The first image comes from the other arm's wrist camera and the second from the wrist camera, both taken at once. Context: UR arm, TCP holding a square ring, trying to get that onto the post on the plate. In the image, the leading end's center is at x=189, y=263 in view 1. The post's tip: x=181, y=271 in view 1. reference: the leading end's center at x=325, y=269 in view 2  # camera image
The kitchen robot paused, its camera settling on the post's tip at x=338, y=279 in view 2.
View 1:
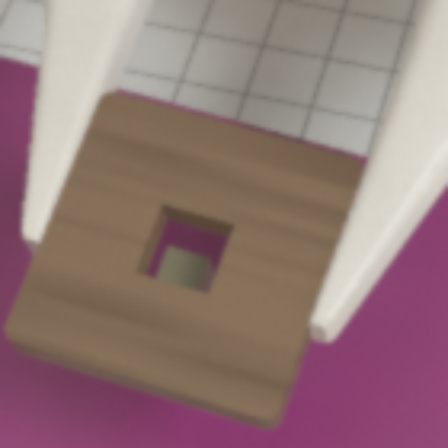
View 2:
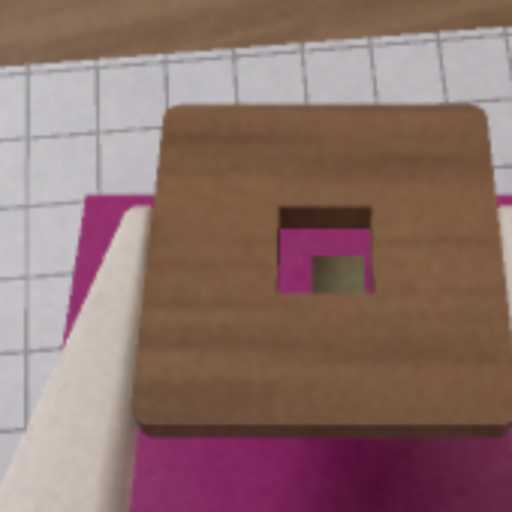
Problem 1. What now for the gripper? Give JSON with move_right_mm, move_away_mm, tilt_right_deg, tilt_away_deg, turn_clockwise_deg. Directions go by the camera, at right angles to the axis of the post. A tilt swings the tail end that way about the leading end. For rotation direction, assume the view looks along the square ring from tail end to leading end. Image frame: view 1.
{"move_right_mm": -1.4, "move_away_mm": 0.6, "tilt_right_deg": 0, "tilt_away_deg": 0, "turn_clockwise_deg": 0}
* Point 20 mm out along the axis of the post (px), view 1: x=161, y=213
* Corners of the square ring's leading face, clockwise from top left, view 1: x=109, y=105, x=368, y=177, x=276, y=434, x=8, y=349
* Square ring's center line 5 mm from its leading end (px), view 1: x=185, y=248
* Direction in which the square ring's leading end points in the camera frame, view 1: [0.11, 0.36, 0.93]
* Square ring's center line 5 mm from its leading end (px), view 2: x=325, y=249
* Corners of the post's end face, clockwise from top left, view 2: x=312, y=256, x=364, y=256, x=365, y=304, x=311, y=304
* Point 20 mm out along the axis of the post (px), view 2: x=340, y=192
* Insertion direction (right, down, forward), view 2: [0.00, 0.53, 0.85]
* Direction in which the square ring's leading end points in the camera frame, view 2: [0.00, 0.53, 0.85]
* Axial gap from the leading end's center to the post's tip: 4 mm
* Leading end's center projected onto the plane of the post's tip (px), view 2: x=325, y=282
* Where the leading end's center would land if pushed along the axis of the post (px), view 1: x=192, y=272
